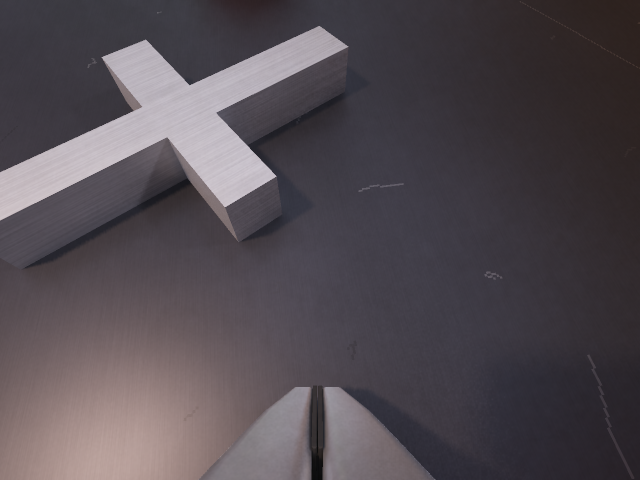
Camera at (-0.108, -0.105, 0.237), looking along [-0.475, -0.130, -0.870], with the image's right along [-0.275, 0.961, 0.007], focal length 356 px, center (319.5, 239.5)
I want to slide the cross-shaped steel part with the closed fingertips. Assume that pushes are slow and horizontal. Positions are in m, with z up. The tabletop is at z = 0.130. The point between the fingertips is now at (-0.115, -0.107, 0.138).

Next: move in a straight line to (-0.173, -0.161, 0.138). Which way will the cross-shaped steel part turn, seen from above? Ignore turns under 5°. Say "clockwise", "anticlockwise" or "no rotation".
no rotation

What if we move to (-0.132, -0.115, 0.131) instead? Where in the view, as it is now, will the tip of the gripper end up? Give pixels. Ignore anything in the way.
(309, 341)

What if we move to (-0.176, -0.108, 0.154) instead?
(372, 183)
